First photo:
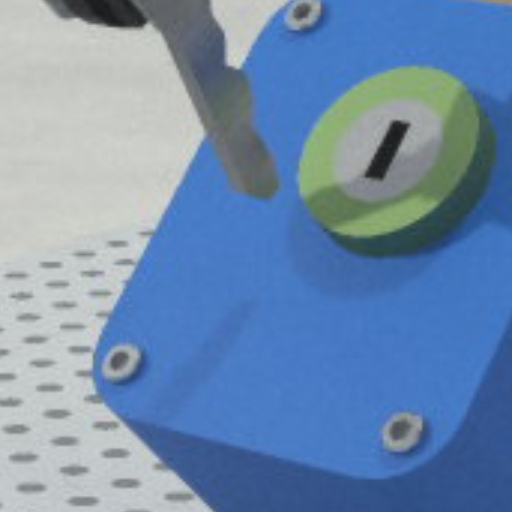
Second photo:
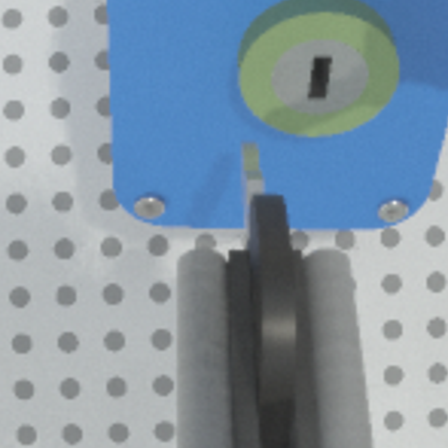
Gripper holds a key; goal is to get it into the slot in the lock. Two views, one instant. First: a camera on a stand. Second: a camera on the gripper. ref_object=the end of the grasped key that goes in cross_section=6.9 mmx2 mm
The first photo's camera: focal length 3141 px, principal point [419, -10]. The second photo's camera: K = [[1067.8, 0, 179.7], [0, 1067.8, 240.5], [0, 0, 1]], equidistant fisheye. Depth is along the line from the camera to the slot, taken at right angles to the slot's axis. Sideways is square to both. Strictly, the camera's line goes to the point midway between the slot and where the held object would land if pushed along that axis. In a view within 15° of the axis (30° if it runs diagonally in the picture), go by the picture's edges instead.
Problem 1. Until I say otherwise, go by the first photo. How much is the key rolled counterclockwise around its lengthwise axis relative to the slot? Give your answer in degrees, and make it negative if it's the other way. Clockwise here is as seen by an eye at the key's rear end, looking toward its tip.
1.2

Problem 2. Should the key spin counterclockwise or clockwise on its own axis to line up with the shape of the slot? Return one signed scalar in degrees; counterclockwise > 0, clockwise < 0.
-1.2

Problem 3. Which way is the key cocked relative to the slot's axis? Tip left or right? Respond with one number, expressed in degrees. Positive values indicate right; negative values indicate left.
-13.5

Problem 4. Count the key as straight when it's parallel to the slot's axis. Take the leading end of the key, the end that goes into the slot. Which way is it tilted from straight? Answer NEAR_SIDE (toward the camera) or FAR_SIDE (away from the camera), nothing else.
NEAR_SIDE

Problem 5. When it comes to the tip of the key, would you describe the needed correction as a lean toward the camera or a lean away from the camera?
Away

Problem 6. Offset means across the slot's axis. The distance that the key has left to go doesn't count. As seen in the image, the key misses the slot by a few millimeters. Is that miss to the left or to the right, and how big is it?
To the left, 12.8 mm

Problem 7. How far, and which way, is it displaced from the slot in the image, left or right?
12.8 mm left
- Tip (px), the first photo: [266, 193]
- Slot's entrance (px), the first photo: [387, 150]
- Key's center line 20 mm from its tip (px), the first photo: [202, 47]
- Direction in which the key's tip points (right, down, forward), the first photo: [0.30, 0.78, 0.55]
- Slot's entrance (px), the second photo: [319, 77]
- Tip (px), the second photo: [248, 148]
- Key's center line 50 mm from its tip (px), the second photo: [271, 390]
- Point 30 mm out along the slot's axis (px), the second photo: [344, 249]
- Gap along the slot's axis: 3.9 mm
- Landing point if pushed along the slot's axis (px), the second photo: [247, 129]
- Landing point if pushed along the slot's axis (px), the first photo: [282, 212]
